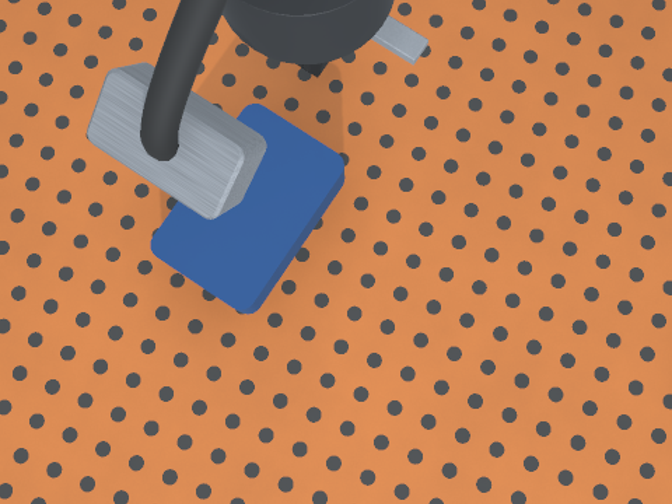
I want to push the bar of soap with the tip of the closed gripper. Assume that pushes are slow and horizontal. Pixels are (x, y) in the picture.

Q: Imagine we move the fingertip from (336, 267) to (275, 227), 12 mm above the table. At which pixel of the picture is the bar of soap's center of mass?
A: (251, 210)

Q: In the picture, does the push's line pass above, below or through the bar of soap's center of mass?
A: Through it

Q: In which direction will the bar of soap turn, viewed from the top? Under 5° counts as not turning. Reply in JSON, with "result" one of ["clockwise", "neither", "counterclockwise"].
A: {"result": "neither"}
